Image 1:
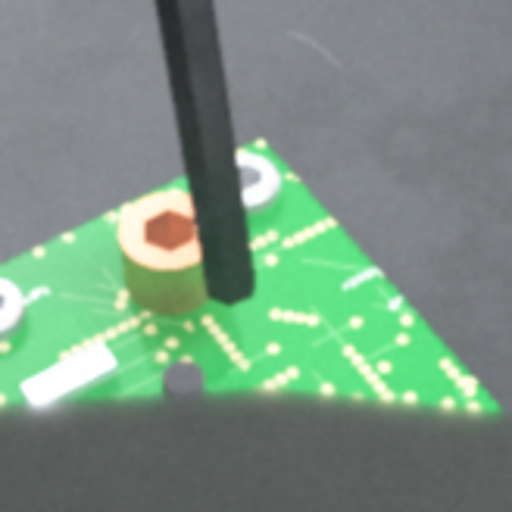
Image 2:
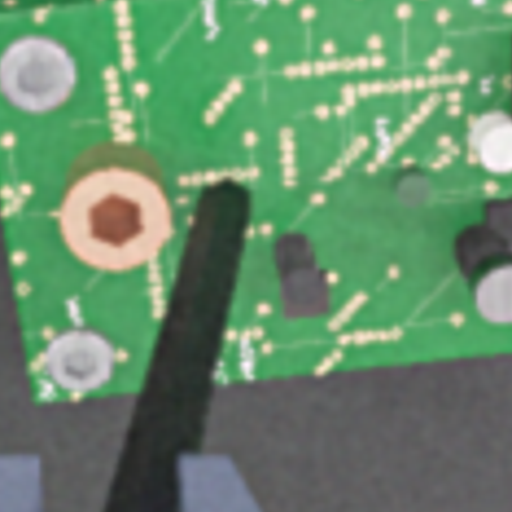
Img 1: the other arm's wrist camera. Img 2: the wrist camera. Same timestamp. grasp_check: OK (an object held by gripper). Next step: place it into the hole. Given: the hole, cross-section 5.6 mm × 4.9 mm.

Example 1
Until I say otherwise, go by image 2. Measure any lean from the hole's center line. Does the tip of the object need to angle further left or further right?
Further left

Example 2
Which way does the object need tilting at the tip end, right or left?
Left

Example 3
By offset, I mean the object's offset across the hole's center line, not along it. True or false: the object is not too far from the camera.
True

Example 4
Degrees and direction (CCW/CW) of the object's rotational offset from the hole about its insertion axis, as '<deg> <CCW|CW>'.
7 CW

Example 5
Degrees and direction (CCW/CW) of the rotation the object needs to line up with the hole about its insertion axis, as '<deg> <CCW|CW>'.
7 CCW
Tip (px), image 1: [232, 290]
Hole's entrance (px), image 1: [169, 230]
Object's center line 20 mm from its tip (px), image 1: [204, 123]
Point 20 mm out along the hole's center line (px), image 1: [158, 86]
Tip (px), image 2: [226, 200]
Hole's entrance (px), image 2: [115, 220]
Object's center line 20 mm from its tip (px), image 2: [197, 312]
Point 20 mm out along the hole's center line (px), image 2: [116, 330]
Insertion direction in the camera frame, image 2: [0.00, -0.42, 0.91]
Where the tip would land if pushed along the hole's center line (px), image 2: [226, 198]
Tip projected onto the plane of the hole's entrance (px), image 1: [232, 294]
